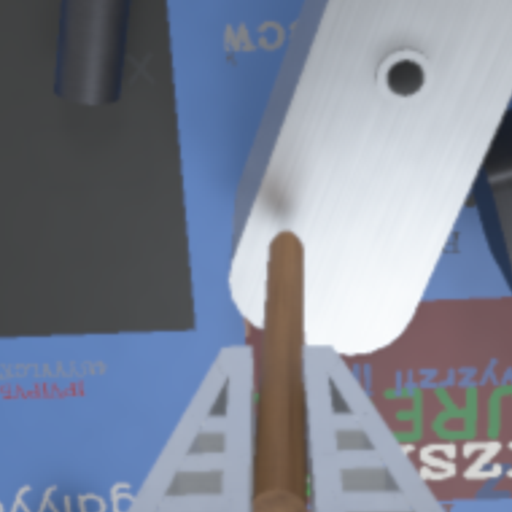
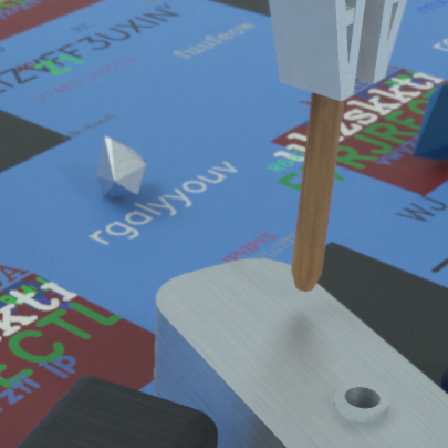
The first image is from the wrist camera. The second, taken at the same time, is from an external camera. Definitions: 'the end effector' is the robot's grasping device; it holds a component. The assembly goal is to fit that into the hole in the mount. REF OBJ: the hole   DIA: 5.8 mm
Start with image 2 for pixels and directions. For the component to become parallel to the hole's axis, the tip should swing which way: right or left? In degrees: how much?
1° right
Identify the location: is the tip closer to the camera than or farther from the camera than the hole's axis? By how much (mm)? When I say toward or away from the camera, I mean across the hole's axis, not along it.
29 mm farther
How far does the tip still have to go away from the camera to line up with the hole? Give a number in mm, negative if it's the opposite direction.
-29
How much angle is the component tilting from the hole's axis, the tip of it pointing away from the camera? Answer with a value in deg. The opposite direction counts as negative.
-2
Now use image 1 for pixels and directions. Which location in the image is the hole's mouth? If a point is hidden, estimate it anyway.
(405, 78)
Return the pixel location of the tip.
(286, 239)
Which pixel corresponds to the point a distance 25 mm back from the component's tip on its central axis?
(284, 323)
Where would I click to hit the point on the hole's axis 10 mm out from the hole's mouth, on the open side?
(416, 97)
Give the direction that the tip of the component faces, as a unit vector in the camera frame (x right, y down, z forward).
[0.07, -0.32, 0.94]
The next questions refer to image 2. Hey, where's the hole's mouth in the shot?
(362, 397)
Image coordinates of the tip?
(304, 286)
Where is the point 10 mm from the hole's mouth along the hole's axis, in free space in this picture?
(369, 347)
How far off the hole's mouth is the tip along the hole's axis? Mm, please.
2 mm
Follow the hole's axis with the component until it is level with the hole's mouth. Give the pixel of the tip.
(303, 295)
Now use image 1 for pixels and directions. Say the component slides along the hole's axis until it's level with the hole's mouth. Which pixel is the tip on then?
(286, 234)
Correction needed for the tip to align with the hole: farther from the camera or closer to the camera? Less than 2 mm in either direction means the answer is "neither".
Closer
